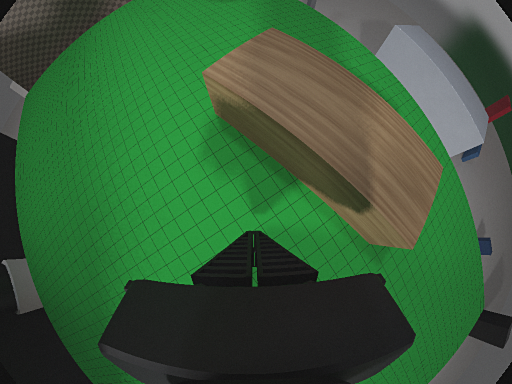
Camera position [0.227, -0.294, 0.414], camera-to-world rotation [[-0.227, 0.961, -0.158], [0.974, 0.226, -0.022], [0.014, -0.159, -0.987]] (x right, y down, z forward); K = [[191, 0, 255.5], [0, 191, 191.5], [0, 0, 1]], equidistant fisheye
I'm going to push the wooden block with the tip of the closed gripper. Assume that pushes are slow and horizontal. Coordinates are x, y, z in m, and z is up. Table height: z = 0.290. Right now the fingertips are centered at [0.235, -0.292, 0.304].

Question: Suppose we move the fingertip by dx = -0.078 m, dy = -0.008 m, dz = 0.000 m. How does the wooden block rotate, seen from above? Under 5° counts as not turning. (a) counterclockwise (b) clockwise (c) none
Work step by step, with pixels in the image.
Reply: The push goes from [253, 237] to [269, 115].
In the image, it goes mostly up.
The center of mass is at [331, 131]. Projected to the push's height, it's at [327, 137].
The push's line passes left of the center of mass.
Pushing up, left of the center of mass, turns it clockwise.
Answer: b

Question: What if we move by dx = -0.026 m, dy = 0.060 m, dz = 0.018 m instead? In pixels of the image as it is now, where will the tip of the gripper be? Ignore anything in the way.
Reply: [371, 214]
